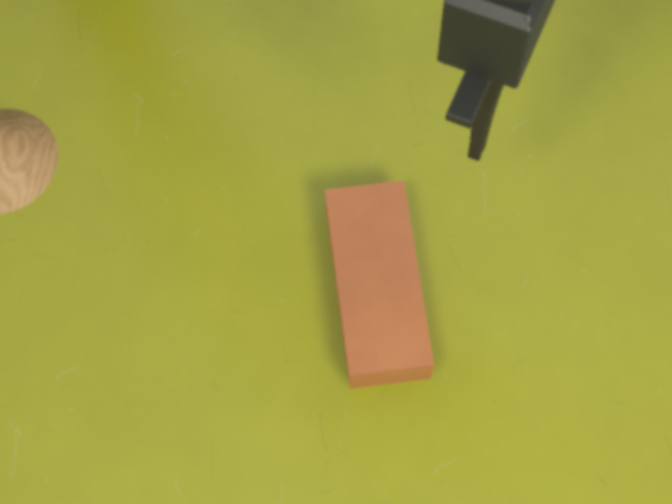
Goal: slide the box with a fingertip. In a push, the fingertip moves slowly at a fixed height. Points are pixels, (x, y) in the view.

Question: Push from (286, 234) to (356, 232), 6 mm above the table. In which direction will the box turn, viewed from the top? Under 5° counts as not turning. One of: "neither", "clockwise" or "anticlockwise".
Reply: clockwise
